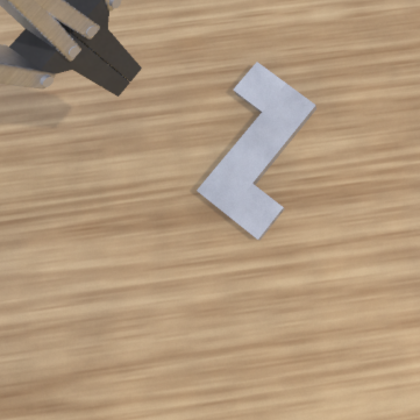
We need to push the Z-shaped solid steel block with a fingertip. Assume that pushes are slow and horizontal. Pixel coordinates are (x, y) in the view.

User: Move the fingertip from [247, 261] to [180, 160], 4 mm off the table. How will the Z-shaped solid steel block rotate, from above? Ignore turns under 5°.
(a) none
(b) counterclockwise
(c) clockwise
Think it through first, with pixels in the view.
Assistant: In the view, it goes mostly up.
The center of mass is at [258, 148].
The push's line passes left of the center of mass.
Pushing up, left of the center of mass, turns it clockwise.
Answer: c
